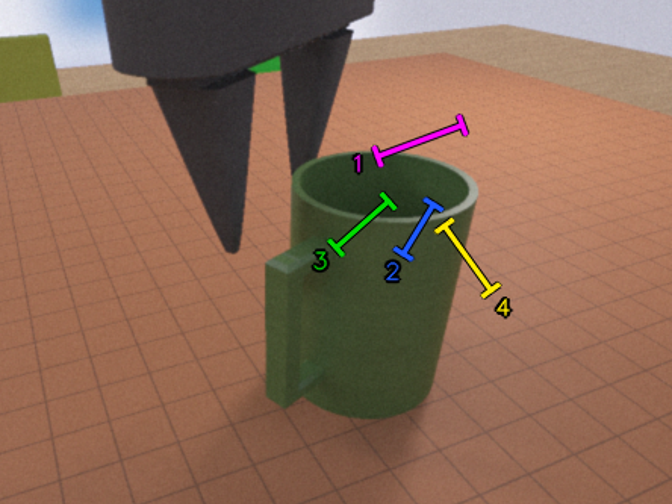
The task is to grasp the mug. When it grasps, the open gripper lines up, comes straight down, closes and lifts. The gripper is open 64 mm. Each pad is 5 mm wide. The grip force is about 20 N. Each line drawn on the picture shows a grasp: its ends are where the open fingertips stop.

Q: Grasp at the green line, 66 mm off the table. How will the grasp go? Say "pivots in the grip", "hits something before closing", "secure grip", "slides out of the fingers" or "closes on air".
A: secure grip
